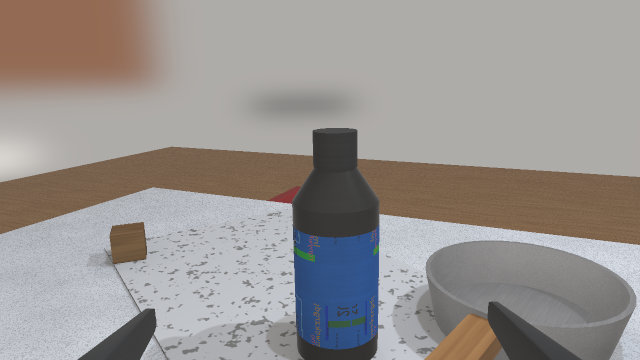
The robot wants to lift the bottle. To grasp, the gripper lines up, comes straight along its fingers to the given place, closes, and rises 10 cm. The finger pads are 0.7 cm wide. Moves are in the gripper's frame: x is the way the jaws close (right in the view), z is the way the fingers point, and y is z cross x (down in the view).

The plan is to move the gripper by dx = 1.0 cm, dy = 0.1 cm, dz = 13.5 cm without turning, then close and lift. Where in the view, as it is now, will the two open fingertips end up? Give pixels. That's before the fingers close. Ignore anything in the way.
(253, 199) and (420, 195)

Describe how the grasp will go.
It slips out of the fingers as they lift.

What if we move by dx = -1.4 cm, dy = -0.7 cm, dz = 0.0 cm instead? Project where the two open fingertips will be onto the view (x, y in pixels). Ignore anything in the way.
(107, 297) and (443, 290)

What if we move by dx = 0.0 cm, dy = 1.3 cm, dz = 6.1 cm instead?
(207, 269) and (434, 265)

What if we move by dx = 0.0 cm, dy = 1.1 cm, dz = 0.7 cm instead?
(167, 335) and (476, 329)

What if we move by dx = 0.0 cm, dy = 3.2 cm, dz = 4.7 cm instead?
(203, 325) and (440, 320)
